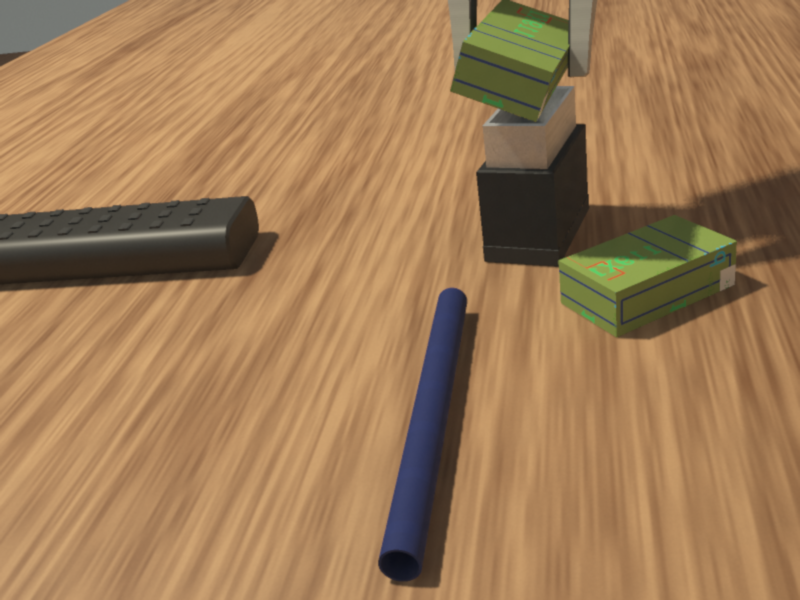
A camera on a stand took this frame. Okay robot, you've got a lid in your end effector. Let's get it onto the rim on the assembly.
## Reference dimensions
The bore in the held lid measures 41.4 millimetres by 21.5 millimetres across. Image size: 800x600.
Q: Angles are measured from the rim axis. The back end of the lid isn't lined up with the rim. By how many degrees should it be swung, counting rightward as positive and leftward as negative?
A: -20°
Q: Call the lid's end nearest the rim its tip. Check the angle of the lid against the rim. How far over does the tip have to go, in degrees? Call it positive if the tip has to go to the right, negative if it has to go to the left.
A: +20°
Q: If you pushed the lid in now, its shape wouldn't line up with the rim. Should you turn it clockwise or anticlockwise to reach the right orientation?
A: Turn it clockwise.
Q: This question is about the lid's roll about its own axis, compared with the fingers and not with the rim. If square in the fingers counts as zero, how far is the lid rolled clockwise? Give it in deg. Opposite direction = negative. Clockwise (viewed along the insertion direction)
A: 0
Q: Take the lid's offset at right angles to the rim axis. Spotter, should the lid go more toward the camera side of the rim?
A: No
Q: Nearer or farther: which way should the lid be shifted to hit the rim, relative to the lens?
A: Farther
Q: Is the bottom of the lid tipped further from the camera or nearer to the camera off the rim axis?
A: Further
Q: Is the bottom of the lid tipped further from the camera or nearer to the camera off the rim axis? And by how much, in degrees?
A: Further, 7 degrees
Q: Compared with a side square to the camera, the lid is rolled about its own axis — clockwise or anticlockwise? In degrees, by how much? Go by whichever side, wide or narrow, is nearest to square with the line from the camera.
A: Clockwise, 7 degrees
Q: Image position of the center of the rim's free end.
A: (530,105)
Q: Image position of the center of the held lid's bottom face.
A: (511,80)
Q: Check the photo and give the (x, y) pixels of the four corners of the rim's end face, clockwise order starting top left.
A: (517,86), (574,86), (544,126), (482,125)
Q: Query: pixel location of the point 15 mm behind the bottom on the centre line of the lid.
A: (526,32)
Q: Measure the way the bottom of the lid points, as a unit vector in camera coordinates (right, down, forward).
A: [-0.21, 0.77, 0.60]
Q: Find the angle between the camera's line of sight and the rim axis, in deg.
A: 72 degrees
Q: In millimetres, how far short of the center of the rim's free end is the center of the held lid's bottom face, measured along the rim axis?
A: 16 mm
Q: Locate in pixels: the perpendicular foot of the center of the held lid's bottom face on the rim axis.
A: (527,57)
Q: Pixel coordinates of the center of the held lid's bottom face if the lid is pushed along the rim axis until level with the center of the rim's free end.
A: (515,130)
